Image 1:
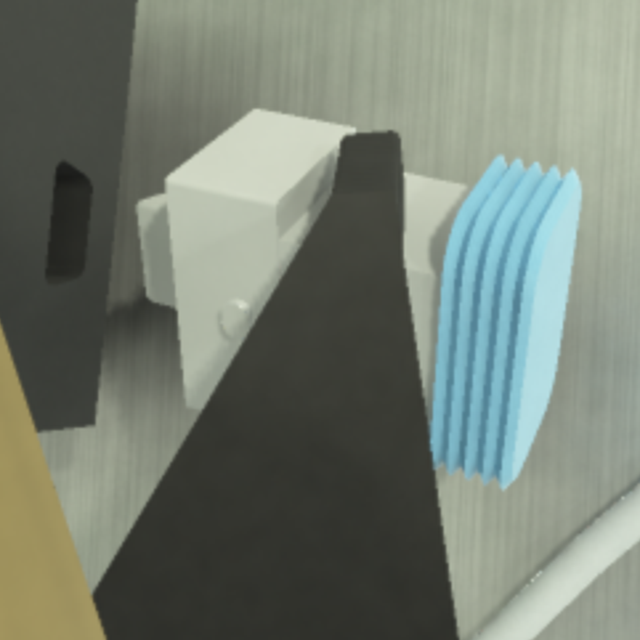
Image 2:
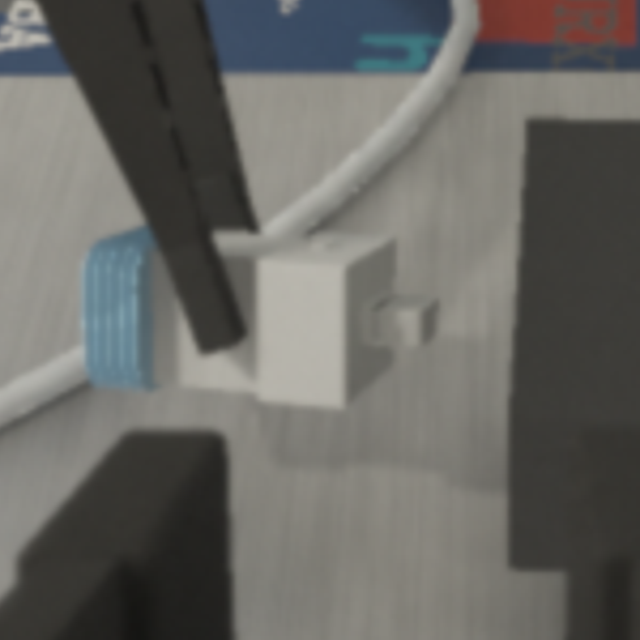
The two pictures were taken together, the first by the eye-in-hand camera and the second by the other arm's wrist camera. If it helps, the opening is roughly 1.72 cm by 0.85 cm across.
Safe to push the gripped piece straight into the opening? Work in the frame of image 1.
No. Tilt the gripped piece's back end 7 deg up in the image and 3 deg towards the camera, pivoting on its tip. Turn it 32 deg clockwise, as seen from its back end. Move the gripped piece 1.3 mm up in the image and 1.7 mm away from the camera. Then push it straight in.
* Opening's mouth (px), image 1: (70, 225)
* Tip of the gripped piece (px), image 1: (154, 242)
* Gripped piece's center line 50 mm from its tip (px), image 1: (518, 327)
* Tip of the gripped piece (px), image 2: (429, 323)
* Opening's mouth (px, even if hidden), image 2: (517, 339)
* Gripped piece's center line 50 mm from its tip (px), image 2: (144, 302)
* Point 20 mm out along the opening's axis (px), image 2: (397, 335)
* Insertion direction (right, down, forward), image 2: [1.00, 0.03, -0.05]
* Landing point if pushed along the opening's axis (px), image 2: (518, 326)
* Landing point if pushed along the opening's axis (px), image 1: (61, 234)
